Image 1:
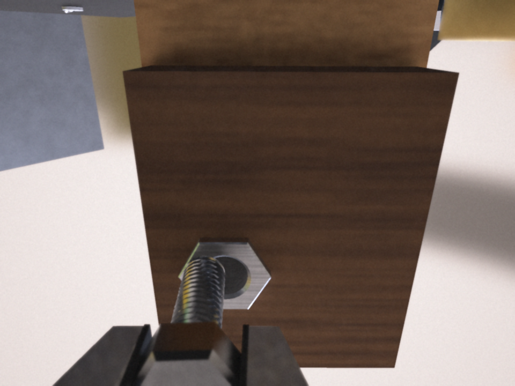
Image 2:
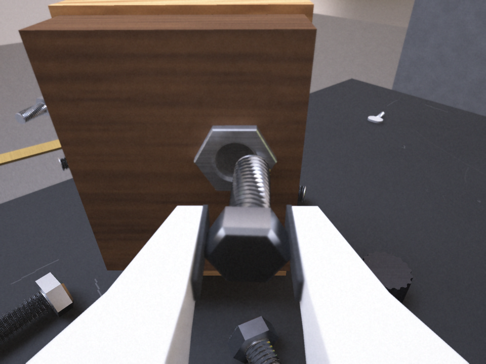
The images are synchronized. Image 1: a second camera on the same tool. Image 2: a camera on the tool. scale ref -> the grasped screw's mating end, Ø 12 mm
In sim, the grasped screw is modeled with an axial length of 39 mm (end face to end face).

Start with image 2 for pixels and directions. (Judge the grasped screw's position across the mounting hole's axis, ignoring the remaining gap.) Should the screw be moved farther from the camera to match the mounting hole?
No
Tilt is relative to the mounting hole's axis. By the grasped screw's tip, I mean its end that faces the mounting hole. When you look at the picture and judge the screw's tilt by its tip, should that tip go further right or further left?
The tip should go further left.
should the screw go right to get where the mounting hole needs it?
no
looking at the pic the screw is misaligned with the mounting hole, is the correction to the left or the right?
to the left
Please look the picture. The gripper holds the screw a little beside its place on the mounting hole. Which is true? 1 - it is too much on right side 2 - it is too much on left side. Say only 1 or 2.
1
